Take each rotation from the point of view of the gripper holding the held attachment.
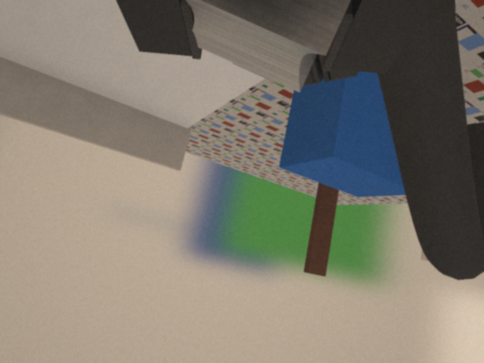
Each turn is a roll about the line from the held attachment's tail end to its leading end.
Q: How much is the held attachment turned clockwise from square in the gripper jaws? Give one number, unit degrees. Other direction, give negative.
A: 18
